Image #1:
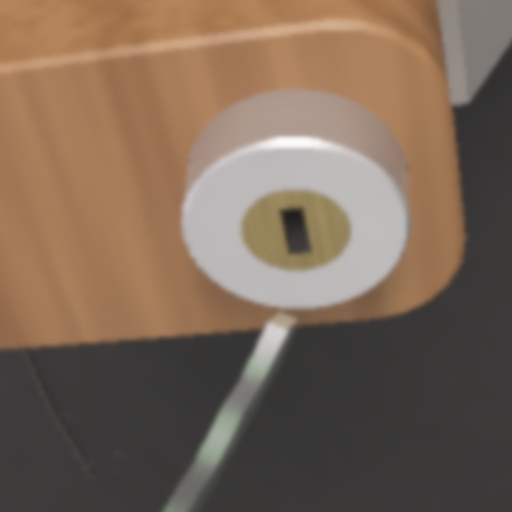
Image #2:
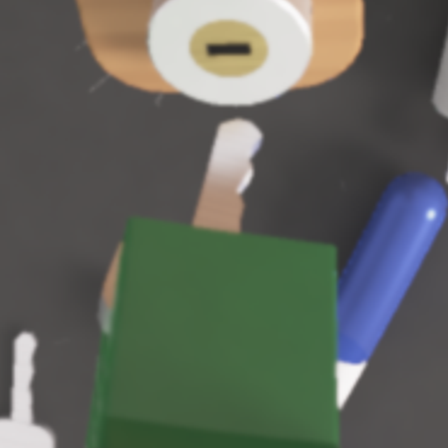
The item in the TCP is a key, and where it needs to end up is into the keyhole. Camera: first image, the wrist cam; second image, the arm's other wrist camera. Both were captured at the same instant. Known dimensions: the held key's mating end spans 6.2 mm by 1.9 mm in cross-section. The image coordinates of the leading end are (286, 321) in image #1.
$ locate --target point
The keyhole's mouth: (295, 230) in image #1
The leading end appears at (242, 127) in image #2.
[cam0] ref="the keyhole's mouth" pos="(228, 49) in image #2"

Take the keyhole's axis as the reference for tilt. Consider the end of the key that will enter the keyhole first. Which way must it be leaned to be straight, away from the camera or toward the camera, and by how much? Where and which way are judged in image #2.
Toward the camera, 21.1°
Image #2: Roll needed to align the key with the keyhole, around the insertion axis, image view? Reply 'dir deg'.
ccw 17.3
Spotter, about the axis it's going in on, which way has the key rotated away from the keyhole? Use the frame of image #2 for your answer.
Clockwise
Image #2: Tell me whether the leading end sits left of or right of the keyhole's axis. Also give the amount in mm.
Right, 3.0 mm
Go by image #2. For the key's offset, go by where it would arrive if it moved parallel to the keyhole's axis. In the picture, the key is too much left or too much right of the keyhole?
Too much right
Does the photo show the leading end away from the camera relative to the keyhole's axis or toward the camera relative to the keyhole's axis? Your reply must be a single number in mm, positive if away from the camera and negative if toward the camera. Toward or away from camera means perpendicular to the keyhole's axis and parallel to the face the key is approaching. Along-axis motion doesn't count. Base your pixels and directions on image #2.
-0.6
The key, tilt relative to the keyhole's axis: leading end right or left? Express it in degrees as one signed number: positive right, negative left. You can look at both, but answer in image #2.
3.9
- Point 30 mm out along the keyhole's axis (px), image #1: (287, 451)
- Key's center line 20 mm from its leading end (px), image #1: (199, 479)
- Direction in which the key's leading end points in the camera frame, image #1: [0.50, -0.67, 0.55]
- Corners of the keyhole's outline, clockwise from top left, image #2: (205, 43), (250, 41), (252, 54), (207, 56)
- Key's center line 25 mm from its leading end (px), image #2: (221, 217)
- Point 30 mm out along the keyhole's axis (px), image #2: (213, 204)
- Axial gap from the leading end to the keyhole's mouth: 16.3 mm
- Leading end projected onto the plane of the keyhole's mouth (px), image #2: (248, 48)
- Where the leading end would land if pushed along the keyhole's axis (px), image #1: (290, 210)
